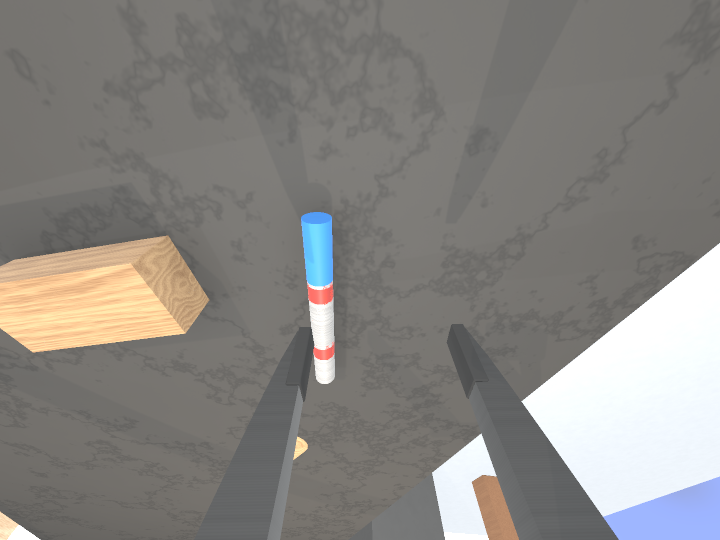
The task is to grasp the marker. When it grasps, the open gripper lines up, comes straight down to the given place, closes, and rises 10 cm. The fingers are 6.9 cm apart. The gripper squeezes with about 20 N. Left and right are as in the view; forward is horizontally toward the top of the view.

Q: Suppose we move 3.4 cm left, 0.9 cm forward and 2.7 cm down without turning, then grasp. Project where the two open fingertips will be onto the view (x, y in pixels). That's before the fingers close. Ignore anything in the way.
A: (258, 289) and (378, 287)

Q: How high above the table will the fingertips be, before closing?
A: 2.1 cm

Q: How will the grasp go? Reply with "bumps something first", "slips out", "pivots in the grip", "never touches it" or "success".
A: never touches it

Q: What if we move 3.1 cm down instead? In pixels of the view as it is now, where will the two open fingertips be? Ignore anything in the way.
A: (320, 296) and (433, 294)

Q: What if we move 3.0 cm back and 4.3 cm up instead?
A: (306, 459) and (464, 456)

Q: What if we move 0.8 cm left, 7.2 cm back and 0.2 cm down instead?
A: (312, 406) and (414, 404)

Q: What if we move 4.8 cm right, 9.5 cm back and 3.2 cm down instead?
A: (389, 383) and (473, 382)
